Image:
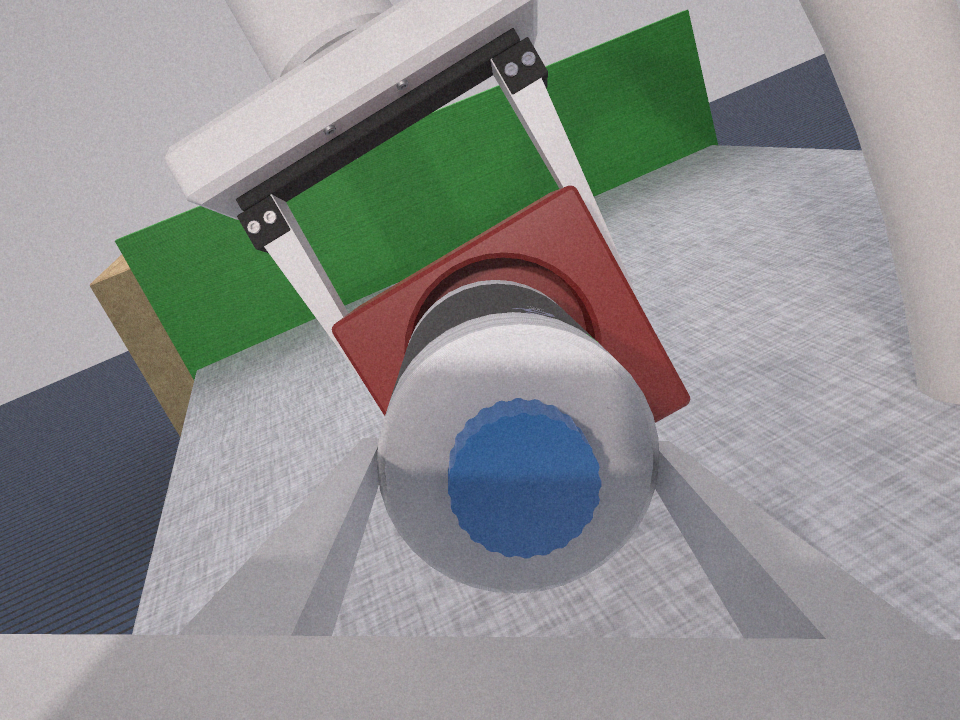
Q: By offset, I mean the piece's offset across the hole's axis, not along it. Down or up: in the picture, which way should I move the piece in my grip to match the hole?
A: up
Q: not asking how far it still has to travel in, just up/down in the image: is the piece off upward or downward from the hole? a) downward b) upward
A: a
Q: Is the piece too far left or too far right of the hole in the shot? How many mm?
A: Left, 3.7 mm
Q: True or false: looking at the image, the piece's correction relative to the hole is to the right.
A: True
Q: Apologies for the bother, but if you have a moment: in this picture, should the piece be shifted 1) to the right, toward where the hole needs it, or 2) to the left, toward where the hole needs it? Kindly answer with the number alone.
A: 1
